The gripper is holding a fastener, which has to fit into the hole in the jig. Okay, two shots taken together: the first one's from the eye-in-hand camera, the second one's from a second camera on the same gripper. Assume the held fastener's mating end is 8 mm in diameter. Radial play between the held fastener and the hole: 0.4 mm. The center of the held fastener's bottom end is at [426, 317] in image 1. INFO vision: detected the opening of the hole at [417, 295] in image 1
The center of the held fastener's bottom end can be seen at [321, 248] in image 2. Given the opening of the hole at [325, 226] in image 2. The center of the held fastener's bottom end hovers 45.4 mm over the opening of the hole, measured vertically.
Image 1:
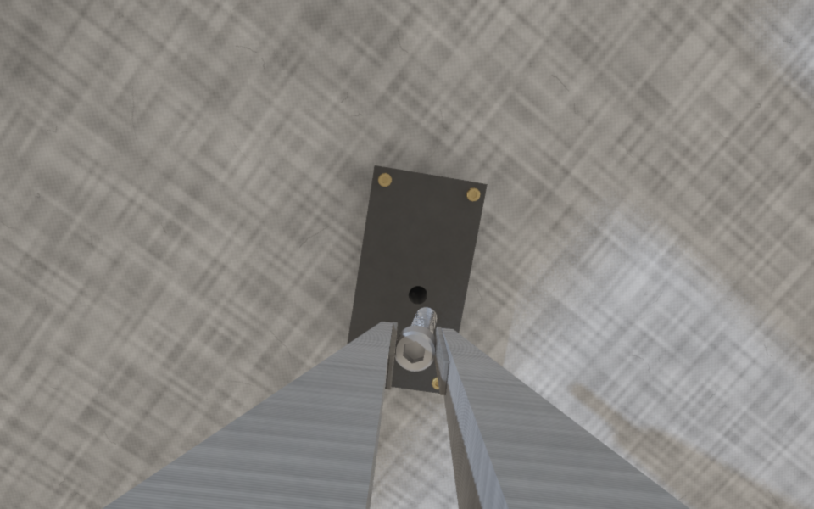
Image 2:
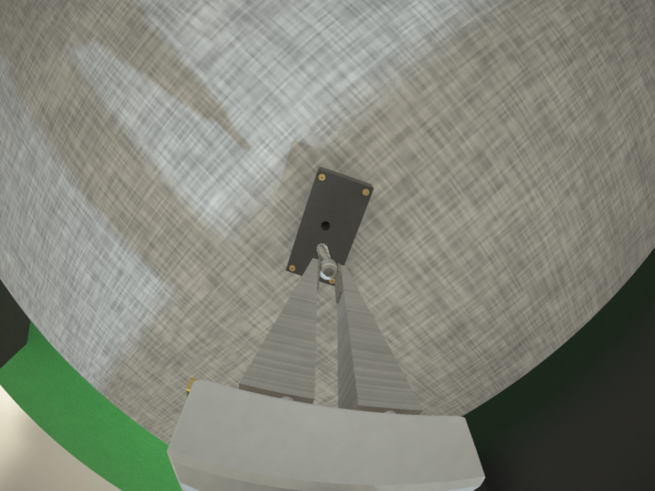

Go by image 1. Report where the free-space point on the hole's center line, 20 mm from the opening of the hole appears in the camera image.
[420, 307]
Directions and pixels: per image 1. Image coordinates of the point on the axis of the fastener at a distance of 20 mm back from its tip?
[420, 333]
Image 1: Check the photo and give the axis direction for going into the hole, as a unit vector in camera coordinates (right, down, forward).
[-0.04, -0.17, 0.98]
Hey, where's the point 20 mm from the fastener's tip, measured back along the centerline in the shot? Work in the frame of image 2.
[325, 259]
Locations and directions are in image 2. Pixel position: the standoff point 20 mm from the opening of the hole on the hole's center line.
[324, 233]
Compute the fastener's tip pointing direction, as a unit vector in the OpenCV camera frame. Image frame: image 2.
[-0.13, -0.40, 0.91]
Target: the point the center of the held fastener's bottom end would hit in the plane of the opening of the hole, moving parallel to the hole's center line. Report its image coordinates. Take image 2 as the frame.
[324, 229]
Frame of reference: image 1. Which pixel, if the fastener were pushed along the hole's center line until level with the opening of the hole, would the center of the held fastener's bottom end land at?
[418, 287]
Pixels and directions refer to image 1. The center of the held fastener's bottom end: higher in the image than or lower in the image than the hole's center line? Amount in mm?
3 mm higher
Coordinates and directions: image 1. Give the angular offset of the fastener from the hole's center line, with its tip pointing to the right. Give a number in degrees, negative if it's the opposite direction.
10
